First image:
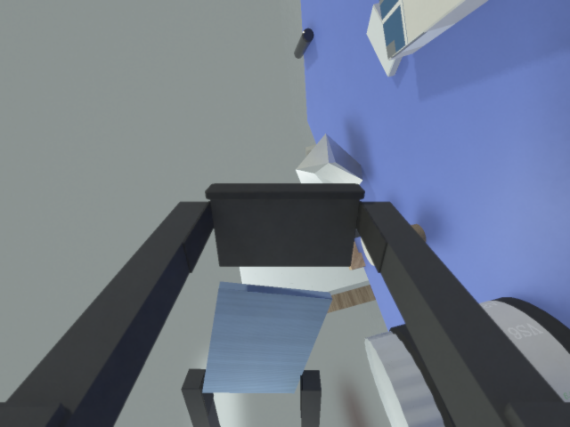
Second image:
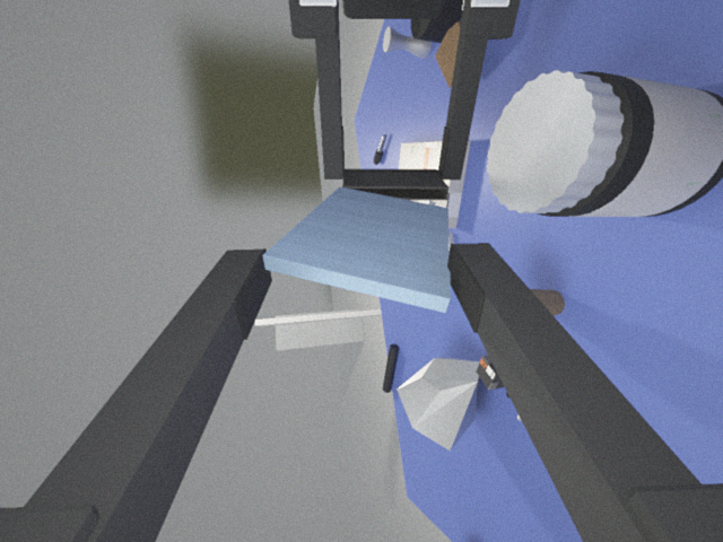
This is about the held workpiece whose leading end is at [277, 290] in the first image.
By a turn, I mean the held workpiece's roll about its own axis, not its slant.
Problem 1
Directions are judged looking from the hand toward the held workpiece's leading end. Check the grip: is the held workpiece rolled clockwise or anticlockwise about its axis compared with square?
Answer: Clockwise
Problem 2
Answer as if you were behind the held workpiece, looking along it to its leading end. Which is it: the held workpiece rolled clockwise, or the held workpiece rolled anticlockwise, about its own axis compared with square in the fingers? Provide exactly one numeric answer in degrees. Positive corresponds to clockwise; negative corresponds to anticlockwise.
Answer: 8
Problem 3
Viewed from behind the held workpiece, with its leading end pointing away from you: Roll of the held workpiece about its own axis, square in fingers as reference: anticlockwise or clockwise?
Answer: Clockwise
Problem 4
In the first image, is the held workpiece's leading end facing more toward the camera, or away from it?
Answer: Toward
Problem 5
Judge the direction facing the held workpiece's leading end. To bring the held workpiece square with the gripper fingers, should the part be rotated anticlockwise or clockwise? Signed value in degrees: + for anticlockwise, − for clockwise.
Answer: -8
